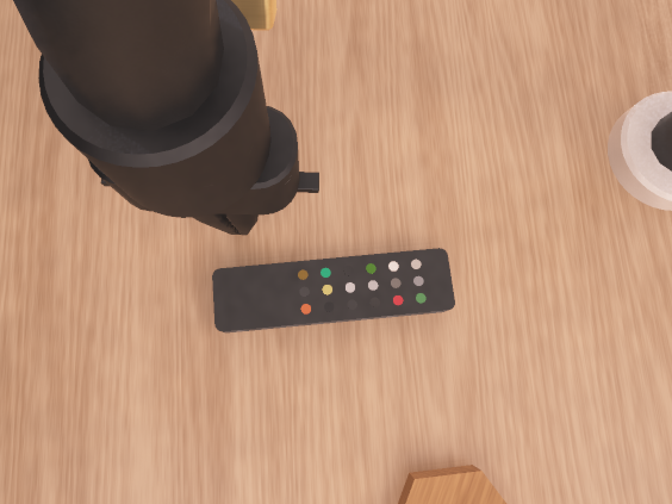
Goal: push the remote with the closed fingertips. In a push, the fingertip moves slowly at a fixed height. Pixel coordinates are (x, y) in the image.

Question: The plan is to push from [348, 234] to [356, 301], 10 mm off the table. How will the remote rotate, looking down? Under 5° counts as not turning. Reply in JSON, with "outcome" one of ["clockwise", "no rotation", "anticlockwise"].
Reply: {"outcome": "clockwise"}

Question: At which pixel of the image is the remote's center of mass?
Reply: [332, 290]

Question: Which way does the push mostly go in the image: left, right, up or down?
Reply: down
